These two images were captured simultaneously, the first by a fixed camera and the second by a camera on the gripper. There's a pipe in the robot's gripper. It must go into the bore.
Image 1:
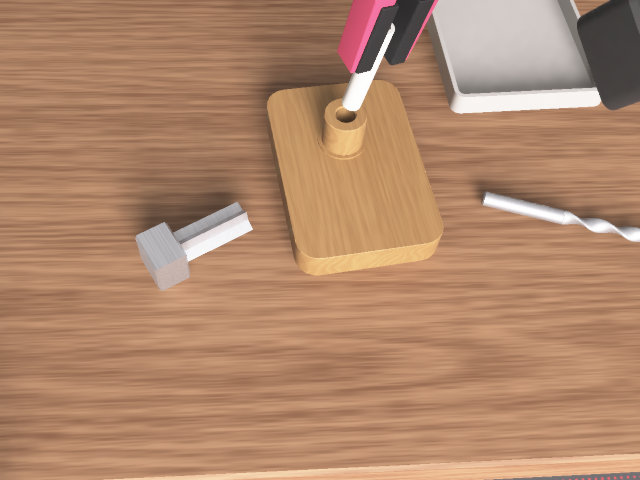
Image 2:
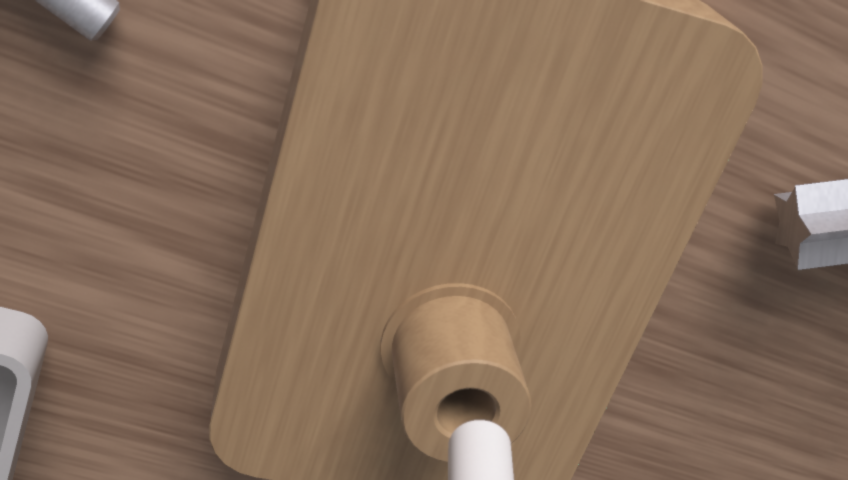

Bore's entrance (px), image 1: (345, 114)
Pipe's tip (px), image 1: (351, 103)
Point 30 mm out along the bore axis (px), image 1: (351, 72)
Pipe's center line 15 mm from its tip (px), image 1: (359, 83)
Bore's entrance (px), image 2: (467, 414)
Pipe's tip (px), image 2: (479, 446)
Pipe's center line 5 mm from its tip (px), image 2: (480, 466)
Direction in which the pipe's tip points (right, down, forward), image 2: [0.03, -0.40, 0.92]
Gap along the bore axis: 0.0120 m
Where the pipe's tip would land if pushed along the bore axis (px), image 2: (467, 398)
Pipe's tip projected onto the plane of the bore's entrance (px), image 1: (348, 118)
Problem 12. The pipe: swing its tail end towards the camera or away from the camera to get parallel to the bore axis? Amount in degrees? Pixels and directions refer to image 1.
0°
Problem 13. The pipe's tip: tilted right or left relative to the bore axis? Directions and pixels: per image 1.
Left
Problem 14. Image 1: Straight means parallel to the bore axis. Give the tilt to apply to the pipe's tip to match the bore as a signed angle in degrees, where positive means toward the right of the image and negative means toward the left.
+10°
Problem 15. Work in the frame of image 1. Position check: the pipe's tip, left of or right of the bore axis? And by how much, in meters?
0.0020 m right
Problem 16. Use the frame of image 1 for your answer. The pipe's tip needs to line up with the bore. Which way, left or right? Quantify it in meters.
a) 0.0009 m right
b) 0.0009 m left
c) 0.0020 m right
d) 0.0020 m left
d
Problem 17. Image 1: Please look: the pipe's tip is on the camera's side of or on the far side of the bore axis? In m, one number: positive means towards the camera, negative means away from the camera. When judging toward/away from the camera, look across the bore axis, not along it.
0.0028
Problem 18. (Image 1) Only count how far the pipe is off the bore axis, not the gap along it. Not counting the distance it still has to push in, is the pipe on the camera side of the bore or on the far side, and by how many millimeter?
On the camera side, 2.8 mm.
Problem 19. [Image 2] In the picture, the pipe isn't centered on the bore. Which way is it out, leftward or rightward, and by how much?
Rightward, 0.8 mm
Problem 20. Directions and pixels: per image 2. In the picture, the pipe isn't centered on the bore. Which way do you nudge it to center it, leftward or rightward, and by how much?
Leftward, 0.8 mm
